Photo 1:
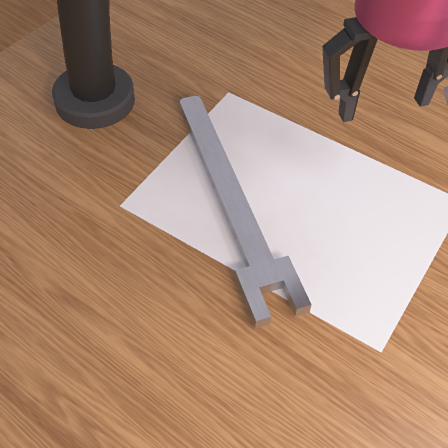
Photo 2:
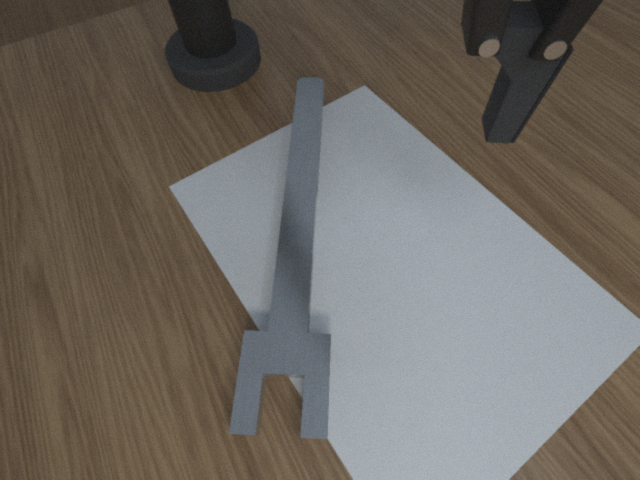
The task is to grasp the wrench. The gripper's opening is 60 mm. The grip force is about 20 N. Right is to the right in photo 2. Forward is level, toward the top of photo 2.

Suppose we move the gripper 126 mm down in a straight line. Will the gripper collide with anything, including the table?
No
